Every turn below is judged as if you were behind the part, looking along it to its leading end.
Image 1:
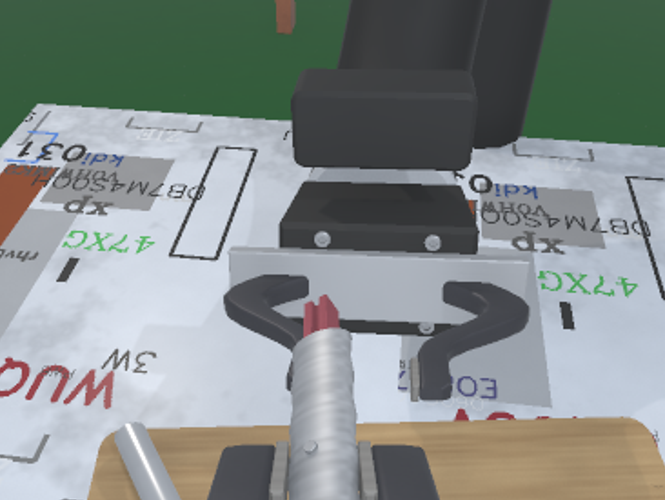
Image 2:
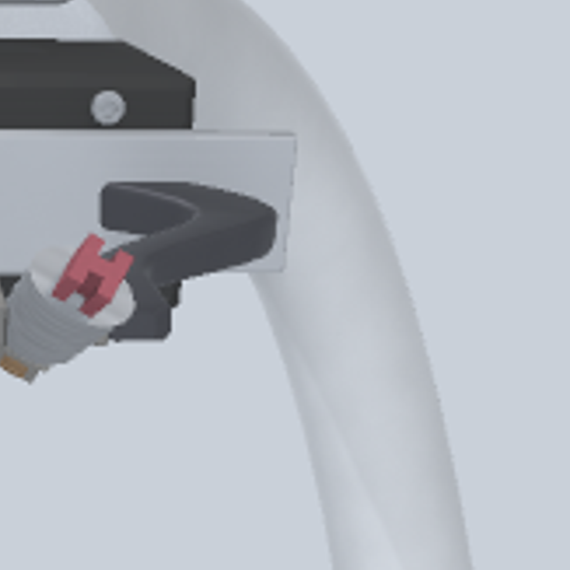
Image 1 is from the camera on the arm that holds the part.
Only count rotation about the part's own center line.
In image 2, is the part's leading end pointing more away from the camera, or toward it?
Toward

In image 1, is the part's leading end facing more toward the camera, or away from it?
Away

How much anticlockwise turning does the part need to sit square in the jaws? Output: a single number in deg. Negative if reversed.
-30

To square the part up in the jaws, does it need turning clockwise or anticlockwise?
Clockwise
